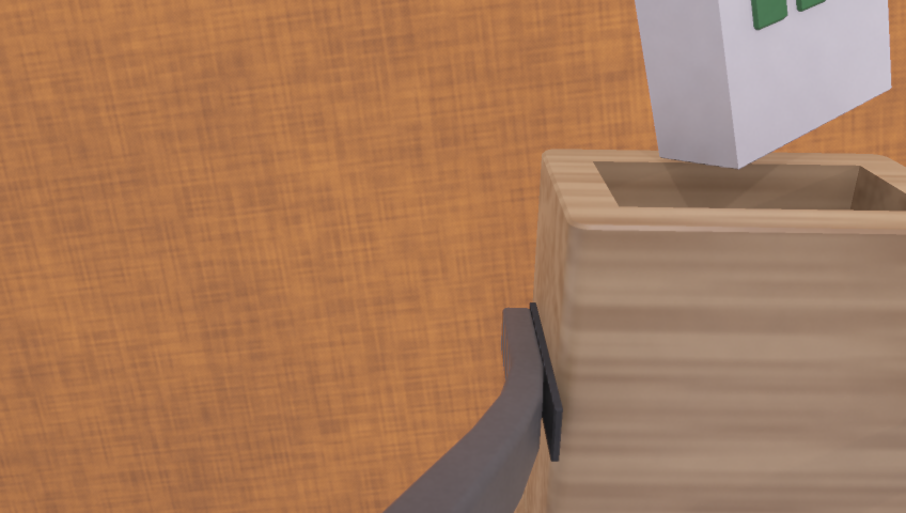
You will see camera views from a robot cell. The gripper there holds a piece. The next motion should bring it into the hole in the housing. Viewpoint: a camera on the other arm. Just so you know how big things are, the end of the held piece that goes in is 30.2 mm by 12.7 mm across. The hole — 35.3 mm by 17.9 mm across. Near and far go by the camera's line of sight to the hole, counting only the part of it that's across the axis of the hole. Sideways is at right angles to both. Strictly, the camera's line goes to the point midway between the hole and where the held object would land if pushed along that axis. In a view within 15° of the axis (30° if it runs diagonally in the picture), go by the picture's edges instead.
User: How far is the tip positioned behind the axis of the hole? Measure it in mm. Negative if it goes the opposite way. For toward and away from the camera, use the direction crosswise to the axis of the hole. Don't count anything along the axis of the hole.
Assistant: 13
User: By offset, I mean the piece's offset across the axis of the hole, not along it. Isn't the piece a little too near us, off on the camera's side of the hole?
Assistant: No
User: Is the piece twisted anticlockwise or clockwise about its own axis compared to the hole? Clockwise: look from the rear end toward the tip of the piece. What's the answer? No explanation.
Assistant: Anticlockwise
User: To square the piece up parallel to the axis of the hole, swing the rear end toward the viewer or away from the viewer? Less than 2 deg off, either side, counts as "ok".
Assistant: Away
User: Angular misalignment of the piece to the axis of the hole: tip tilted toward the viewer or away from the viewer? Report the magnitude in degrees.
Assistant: 6 deg away
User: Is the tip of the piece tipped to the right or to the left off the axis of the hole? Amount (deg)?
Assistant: 14 deg right
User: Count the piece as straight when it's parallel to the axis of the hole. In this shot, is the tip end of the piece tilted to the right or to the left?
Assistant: It's tilted to the right.
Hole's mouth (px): [749, 184]
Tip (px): [776, 123]
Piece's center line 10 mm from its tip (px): [769, 48]
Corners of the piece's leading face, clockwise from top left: [659, 158], [807, 86], [891, 89], [738, 170]
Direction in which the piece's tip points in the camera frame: [0.25, 0.89, 0.38]
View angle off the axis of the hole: 74 deg
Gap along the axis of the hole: 5 mm
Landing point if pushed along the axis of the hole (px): [770, 158]
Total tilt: 15 deg
